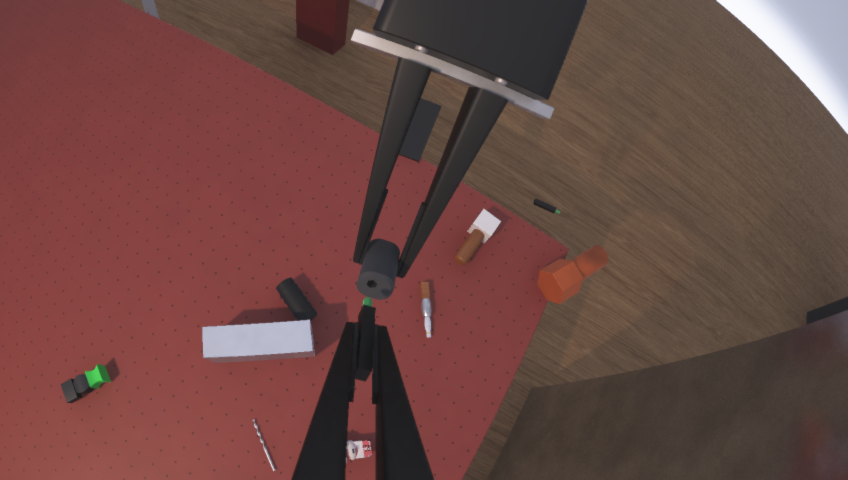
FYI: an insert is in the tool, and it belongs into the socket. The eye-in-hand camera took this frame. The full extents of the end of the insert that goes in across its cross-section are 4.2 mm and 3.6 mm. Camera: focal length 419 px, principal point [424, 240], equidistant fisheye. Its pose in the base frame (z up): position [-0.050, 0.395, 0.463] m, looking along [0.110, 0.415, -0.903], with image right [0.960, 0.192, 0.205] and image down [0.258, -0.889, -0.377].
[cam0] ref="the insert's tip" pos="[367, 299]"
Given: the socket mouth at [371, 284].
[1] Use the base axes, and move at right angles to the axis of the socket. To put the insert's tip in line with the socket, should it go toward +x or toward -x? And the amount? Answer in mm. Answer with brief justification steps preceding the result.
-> Move to the right ≈ 0.2 mm, along [1.00, 0.01, 0.02]
Move away from the viewer ≈ -0.1 mm, along [0.03, -0.54, -0.84]
x: 0.2 × 1.0 + -0.1 × 0.03 = 0.2 mm
=> 0.2 mm +x
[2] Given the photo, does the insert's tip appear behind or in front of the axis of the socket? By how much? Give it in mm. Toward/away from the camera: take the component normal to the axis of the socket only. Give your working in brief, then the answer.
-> Tip at [367, 299], socket at [371, 284]
Gap along the axis ≈ 10.2 mm
Pushed straight in, it lands at [371, 284]
Its miss has a component of 0.1 px away from the viewer
Scale that way ≈ 1.71 px/mm
Offset = 0.1 / 1.71 = 0.1 mm
=> 0.1 mm behind
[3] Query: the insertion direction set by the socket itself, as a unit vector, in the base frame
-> [0.00, 0.84, -0.54]
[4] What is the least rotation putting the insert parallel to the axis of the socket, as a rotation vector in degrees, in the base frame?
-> [0, -3, -5]
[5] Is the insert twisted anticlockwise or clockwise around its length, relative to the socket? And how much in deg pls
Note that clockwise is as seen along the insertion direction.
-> Unclear from this view: somewhere between 14° clockwise and 19° anticlockwise. A closer look or another angle would help.
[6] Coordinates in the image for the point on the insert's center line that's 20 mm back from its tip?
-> [365, 333]
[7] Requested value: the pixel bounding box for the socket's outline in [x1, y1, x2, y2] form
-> [366, 280, 376, 287]
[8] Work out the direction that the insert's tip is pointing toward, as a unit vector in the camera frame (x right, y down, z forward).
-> [-0.05, -0.57, 0.82]
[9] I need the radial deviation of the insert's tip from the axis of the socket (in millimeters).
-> 0.2
